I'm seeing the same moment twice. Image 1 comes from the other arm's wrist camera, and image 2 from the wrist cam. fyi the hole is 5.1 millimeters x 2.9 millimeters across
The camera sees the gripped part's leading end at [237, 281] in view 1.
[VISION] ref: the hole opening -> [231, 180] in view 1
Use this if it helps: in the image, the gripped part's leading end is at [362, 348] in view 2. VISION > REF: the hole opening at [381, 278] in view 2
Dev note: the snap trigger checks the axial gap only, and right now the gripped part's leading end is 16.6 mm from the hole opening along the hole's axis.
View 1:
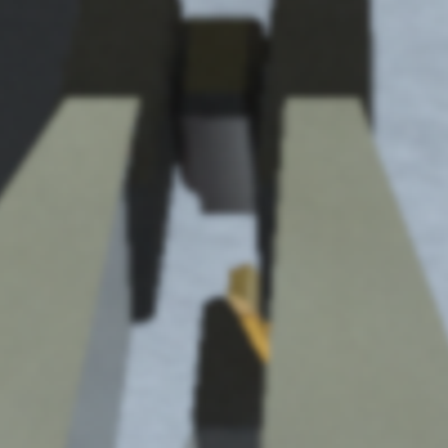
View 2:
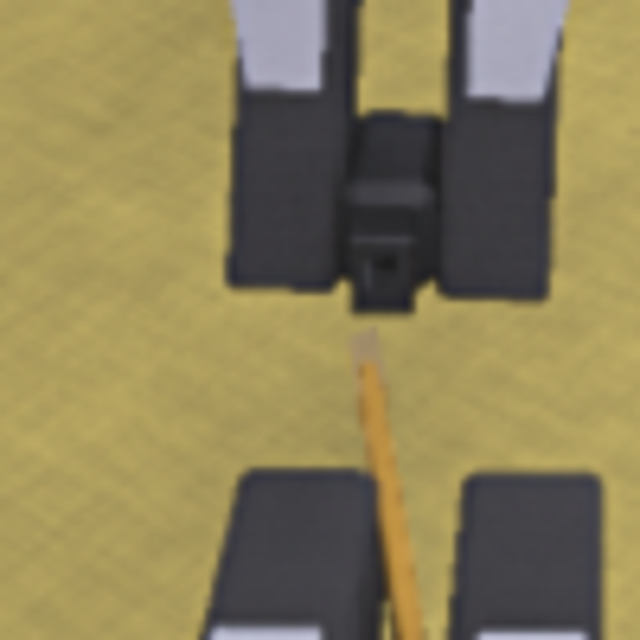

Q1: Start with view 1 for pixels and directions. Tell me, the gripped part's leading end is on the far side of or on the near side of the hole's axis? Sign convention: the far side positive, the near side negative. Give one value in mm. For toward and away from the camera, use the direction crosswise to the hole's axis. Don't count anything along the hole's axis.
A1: -3

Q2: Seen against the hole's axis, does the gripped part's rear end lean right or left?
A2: Right

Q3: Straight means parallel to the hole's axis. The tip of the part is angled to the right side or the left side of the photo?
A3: It is angled to the left side.

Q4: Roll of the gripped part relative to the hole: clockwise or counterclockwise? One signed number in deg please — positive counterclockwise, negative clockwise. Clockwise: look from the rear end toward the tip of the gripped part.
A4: 1

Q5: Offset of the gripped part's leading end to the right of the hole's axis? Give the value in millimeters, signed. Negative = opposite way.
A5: -1
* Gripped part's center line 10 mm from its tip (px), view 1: [259, 314]
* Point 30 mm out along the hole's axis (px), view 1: [245, 309]
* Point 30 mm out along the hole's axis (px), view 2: [347, 474]
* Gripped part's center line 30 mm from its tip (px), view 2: [402, 600]
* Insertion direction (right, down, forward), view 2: [0.02, -0.33, 0.94]
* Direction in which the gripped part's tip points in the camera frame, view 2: [-0.17, -0.41, 0.90]
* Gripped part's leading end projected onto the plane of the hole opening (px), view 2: [380, 248]
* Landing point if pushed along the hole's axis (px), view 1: [228, 207]
